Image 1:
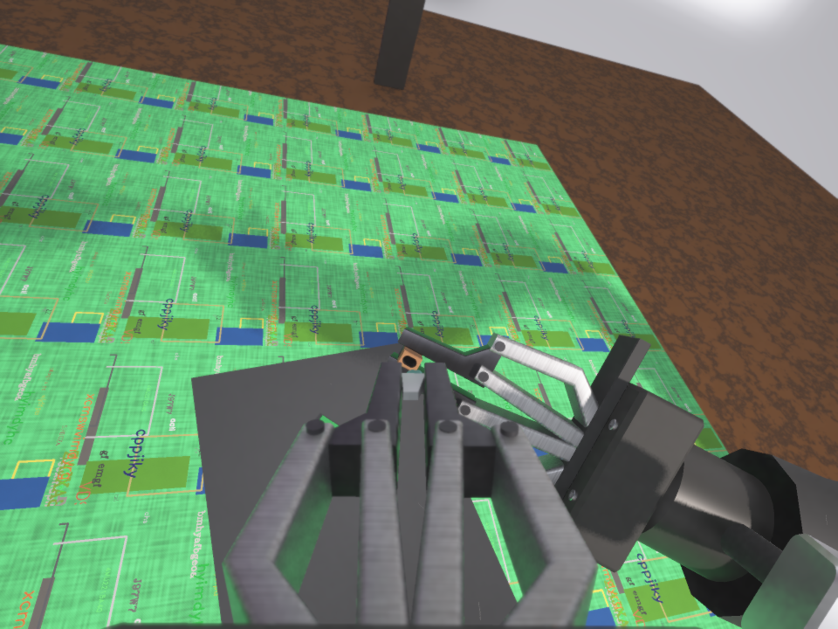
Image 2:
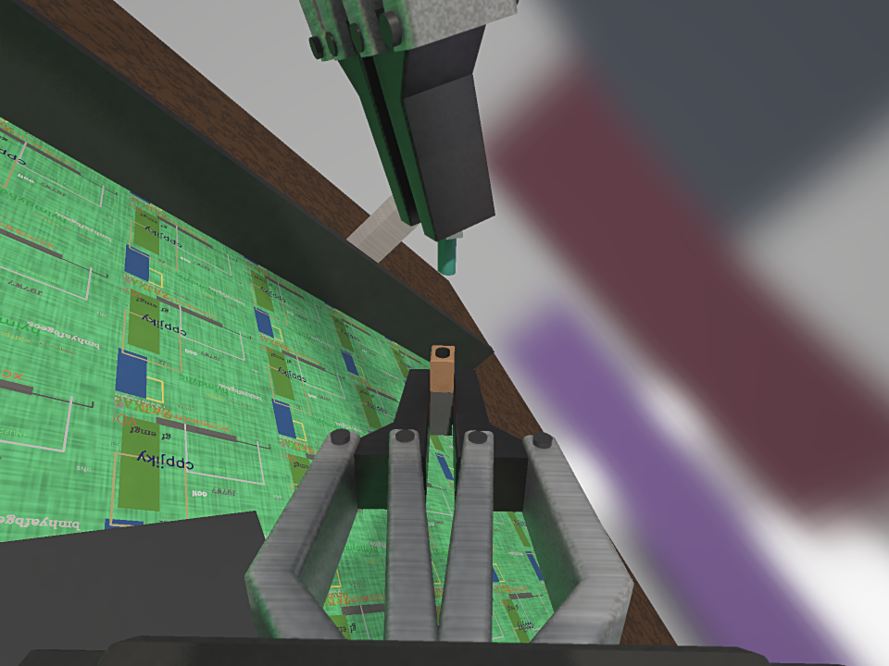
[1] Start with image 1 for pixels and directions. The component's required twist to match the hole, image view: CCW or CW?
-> CW
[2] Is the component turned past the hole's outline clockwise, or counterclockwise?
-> counterclockwise
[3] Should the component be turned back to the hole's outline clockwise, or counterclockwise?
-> clockwise
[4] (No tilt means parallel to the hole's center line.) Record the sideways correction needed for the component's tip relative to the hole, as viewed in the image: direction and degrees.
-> Left, 2°
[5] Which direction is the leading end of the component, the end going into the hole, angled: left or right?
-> right
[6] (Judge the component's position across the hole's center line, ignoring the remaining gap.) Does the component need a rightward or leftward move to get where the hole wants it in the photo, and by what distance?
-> Leftward, 2.0 mm
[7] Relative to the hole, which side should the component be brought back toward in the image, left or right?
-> Left
